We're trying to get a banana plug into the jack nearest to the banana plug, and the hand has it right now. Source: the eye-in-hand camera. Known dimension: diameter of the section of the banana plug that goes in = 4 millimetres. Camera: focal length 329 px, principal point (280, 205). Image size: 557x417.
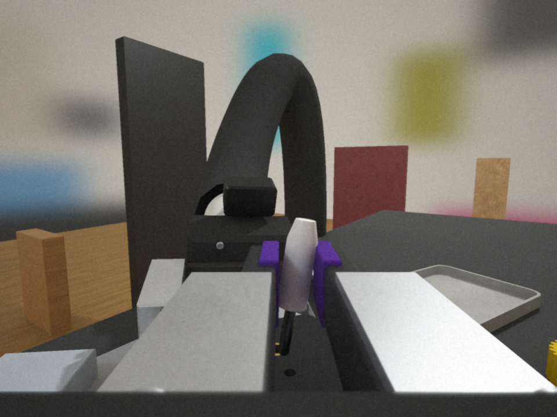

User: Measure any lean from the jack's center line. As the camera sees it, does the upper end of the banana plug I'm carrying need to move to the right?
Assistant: No

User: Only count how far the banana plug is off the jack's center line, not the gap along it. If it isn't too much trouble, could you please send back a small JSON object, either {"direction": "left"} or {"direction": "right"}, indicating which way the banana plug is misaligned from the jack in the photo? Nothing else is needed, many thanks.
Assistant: {"direction": "left"}

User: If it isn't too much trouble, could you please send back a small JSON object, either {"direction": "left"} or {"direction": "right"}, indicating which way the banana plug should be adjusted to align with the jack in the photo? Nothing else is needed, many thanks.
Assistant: {"direction": "right"}

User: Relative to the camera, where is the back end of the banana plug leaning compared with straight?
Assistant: Away from the camera
